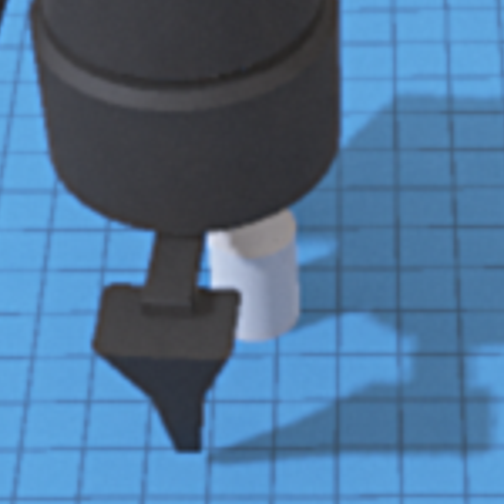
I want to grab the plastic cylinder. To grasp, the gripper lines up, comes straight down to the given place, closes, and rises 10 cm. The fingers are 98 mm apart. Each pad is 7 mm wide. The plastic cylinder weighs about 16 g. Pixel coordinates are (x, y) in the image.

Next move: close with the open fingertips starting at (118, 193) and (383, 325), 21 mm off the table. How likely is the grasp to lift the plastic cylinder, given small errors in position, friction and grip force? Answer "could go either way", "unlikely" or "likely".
likely
